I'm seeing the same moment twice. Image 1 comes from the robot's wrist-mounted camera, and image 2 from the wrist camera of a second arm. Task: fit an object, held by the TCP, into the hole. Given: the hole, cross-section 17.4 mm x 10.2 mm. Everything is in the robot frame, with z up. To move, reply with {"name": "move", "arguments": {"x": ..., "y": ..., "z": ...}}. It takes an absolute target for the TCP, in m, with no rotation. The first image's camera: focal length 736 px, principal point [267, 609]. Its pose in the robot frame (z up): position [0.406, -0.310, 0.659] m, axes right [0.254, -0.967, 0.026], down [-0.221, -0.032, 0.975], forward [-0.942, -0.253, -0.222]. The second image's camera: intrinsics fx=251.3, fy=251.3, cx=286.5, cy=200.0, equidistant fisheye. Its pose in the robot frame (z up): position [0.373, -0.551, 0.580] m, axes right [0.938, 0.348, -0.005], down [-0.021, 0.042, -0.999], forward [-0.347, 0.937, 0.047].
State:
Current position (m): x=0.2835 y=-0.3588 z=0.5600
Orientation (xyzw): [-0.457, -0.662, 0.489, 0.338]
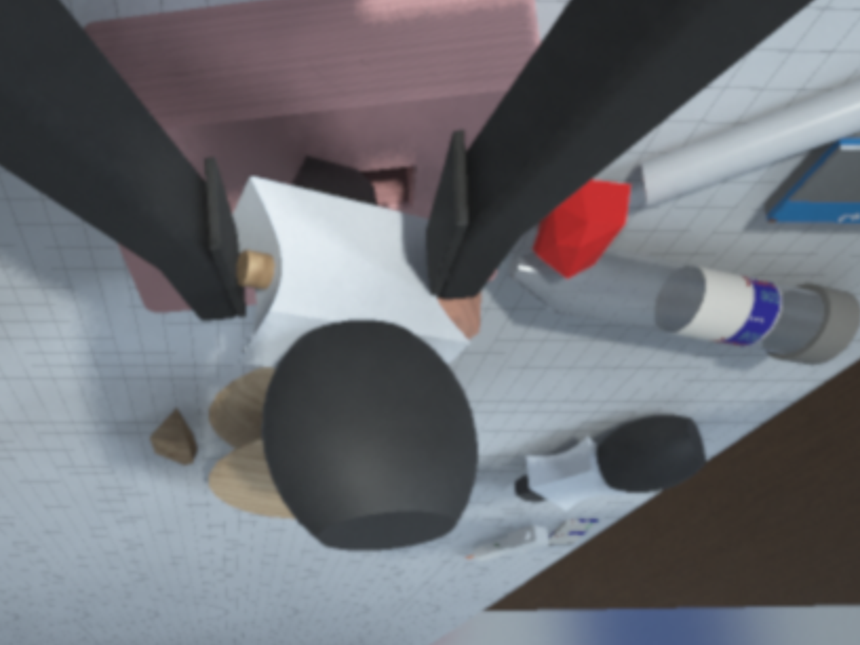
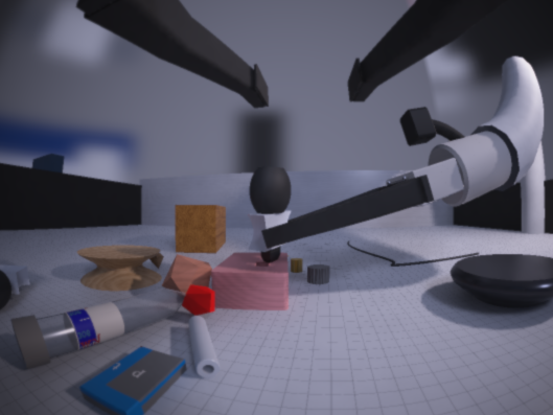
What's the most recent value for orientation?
[-0.457, -0.662, 0.489, 0.338]
